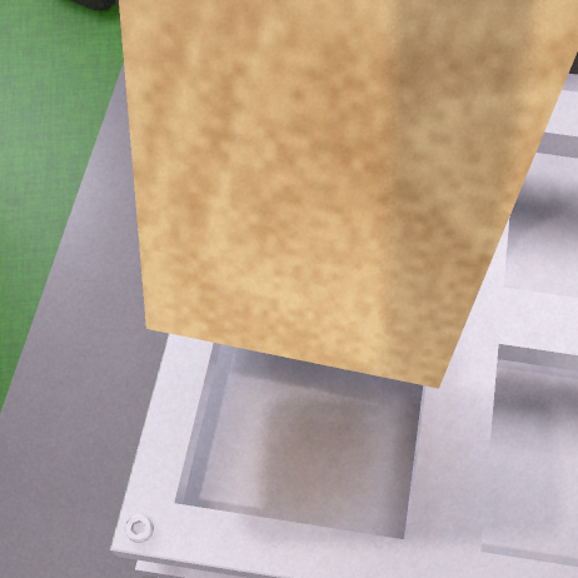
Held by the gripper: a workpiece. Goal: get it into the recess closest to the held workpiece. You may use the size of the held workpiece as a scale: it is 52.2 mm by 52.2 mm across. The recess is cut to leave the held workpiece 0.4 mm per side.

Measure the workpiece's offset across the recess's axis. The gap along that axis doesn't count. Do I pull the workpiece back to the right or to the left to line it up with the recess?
left
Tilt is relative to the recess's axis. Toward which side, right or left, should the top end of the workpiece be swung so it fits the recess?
left
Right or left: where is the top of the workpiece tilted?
right
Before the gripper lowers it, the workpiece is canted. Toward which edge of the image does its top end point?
Right
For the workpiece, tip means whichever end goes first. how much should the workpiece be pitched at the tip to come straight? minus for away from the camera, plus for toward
-16°
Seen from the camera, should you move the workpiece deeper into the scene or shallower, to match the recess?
Shallower
